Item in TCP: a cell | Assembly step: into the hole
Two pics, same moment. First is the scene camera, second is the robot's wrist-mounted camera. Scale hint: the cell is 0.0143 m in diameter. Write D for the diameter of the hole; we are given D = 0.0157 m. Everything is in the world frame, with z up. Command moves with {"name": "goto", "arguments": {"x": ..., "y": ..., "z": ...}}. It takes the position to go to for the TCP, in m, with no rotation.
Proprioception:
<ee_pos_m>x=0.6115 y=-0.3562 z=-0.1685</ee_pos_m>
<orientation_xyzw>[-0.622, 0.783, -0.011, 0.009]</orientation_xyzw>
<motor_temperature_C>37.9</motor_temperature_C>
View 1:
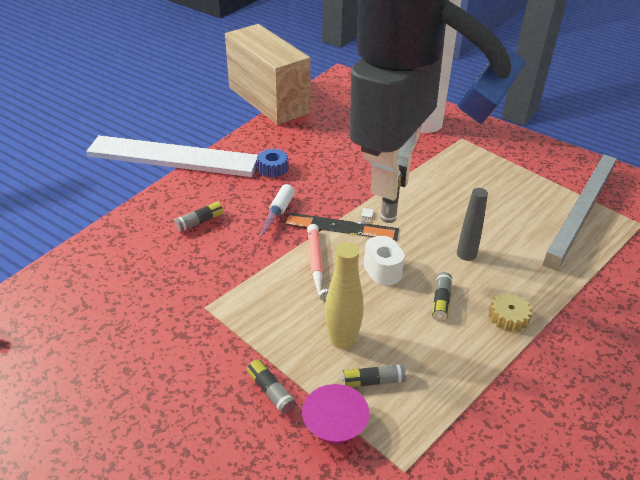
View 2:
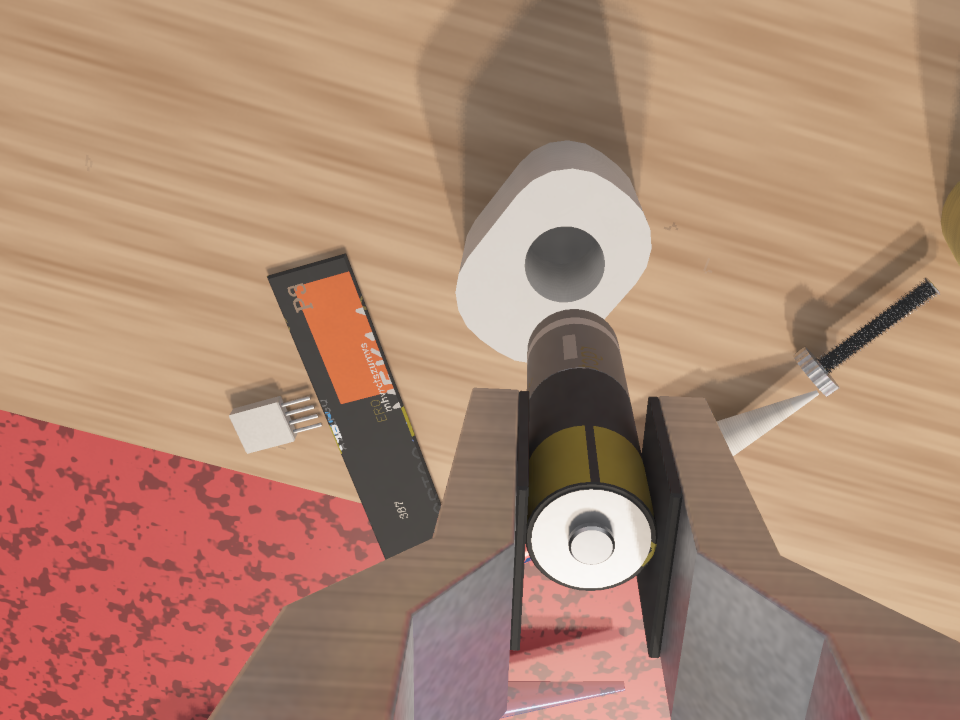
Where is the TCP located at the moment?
x=0.6115 y=-0.3562 z=-0.1685

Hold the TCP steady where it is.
{"name": "goto", "arguments": {"x": 0.6115, "y": -0.3562, "z": -0.1685}}
